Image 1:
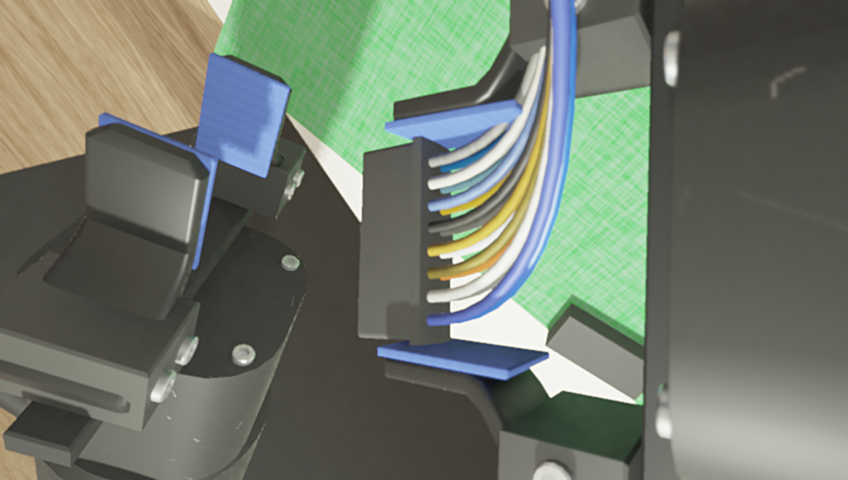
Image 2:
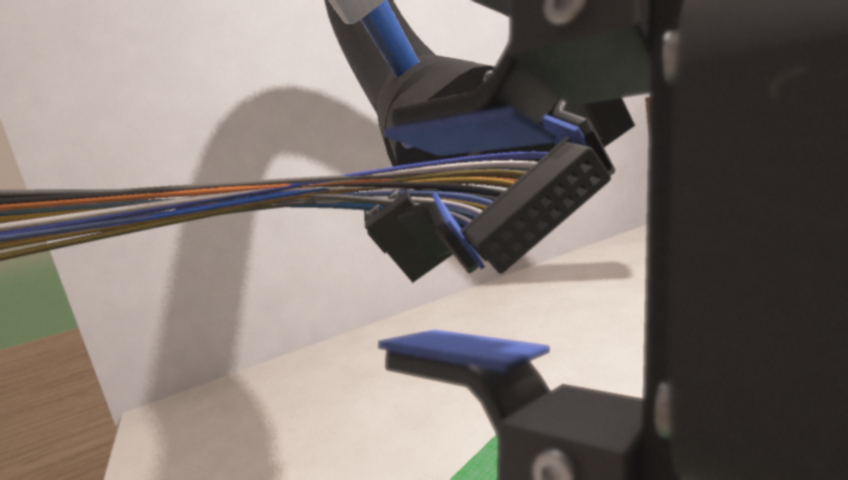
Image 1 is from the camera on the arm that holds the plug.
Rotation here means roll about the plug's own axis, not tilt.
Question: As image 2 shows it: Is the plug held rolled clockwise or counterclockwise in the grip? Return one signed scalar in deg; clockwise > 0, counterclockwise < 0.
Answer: -5
